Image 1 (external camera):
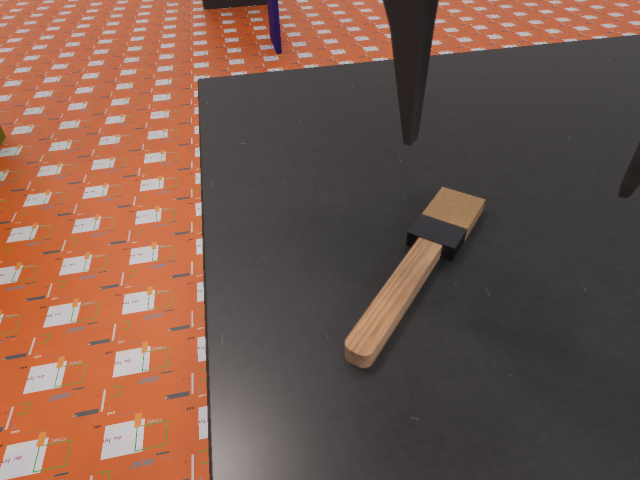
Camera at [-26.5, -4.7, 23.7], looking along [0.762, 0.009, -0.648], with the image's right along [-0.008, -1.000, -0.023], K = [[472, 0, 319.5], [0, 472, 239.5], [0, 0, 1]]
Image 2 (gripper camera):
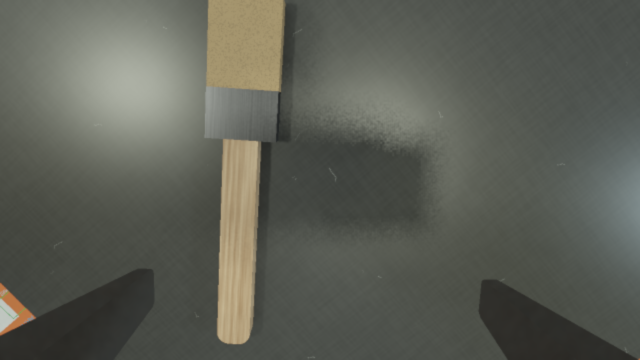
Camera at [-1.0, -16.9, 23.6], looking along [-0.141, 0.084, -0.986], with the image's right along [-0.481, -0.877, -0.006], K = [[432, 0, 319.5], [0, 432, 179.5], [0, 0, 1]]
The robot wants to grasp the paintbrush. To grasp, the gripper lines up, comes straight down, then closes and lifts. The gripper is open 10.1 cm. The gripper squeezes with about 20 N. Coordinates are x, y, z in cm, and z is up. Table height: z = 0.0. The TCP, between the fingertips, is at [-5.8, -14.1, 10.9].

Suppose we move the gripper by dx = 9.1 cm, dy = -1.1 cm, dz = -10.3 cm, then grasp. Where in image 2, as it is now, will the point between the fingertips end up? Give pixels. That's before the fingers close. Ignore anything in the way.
[252, 50]

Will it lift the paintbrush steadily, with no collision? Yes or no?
Yes
